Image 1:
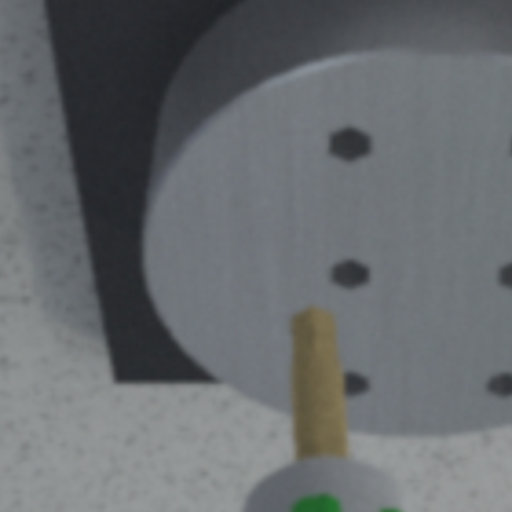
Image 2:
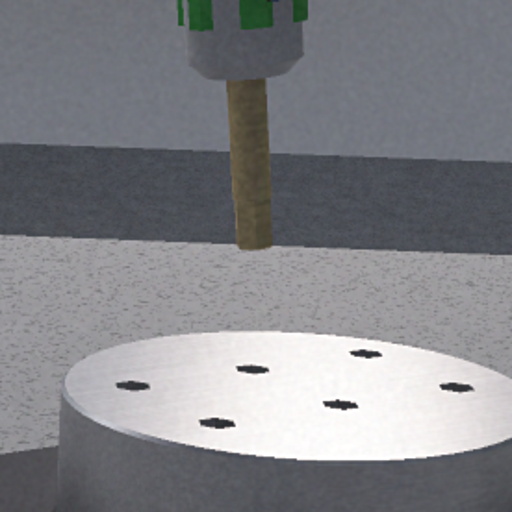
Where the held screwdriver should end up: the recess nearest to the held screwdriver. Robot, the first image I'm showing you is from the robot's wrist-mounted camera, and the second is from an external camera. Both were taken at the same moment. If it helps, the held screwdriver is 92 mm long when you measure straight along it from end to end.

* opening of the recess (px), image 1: [349, 144]
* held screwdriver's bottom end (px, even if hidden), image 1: [312, 322]
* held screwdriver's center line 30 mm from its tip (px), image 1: [322, 472]
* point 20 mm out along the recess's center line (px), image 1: [348, 228]
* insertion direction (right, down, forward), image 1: [0.00, -0.80, 0.61]
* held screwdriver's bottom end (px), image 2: [254, 247]
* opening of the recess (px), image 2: [217, 423]
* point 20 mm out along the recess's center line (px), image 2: [222, 327]
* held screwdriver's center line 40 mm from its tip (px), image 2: [244, 45]
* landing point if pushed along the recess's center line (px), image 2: [244, 428]
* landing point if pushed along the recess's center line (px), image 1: [318, 157]
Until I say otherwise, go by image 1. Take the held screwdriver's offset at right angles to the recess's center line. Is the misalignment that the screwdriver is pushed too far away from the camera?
Yes
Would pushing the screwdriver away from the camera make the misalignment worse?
Yes
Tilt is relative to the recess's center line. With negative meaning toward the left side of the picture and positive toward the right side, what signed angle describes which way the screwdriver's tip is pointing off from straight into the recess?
-4°
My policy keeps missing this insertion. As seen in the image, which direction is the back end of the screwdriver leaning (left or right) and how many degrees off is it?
Right, 4 degrees
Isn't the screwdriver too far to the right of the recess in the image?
No
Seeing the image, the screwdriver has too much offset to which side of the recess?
The left
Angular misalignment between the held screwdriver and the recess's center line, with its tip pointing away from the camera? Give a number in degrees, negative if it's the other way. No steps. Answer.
5
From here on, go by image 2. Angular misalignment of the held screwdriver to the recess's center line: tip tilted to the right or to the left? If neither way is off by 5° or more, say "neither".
right
